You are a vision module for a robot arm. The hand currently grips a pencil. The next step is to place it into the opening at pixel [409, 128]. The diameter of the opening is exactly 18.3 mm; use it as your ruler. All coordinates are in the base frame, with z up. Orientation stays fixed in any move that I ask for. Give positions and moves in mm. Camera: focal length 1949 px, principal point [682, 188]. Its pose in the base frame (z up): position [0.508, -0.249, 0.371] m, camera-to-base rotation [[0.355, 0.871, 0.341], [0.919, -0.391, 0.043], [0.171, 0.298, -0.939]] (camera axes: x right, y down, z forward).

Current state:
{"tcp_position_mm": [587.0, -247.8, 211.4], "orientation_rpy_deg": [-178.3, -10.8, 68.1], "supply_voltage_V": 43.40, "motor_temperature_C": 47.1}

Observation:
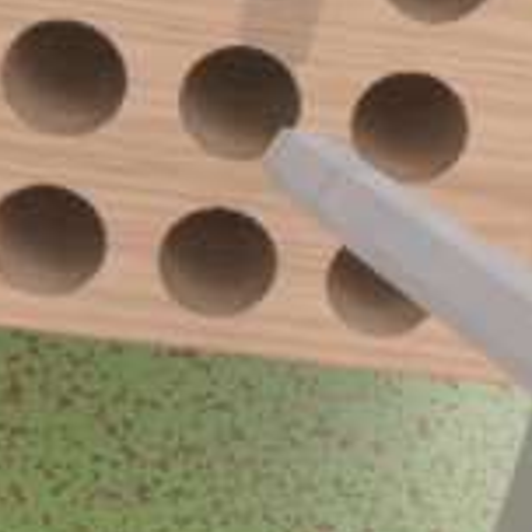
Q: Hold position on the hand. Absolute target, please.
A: [587.0, -247.8, 211.4]

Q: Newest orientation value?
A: [-178.3, -10.8, 68.1]
